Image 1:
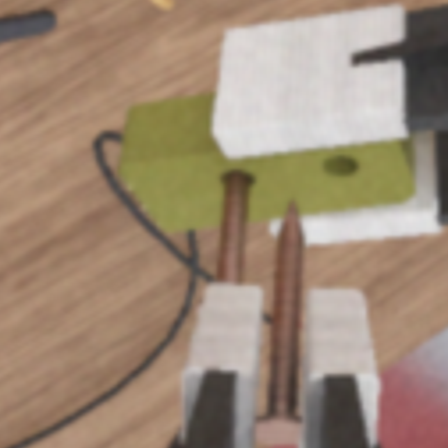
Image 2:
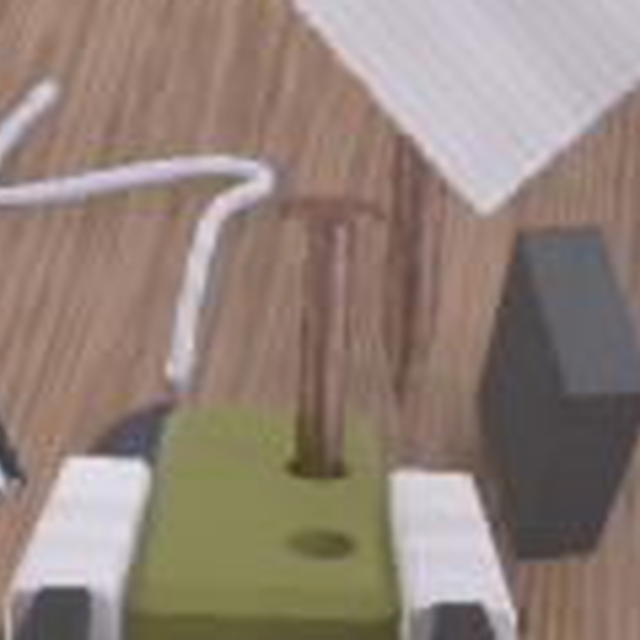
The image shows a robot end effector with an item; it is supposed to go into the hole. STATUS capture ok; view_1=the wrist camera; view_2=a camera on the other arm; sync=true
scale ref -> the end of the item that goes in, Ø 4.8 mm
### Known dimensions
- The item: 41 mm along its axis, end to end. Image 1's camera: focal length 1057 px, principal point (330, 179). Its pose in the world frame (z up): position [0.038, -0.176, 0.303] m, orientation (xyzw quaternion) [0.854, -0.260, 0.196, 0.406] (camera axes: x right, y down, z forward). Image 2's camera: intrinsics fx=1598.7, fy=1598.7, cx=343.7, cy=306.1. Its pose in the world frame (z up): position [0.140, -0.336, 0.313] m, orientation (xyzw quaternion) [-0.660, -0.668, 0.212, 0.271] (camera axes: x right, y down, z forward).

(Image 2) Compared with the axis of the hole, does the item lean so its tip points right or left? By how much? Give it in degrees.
0°
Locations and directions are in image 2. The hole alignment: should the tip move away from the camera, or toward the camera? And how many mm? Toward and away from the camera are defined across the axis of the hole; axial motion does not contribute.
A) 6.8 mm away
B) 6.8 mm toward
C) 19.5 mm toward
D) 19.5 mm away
B
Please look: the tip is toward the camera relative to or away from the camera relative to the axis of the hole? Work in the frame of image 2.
away
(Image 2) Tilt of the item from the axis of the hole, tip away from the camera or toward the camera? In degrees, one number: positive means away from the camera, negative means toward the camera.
0
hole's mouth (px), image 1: (340, 166)
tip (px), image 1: (293, 200)
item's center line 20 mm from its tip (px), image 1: (287, 305)
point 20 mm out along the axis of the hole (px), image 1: (339, 262)
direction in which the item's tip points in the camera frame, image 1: [0.02, -0.83, 0.56]
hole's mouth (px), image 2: (320, 544)
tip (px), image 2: (403, 410)
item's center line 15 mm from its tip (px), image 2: (414, 251)
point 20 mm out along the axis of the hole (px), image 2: (332, 329)
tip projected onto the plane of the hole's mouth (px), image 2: (395, 520)
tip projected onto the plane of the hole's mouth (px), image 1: (295, 148)
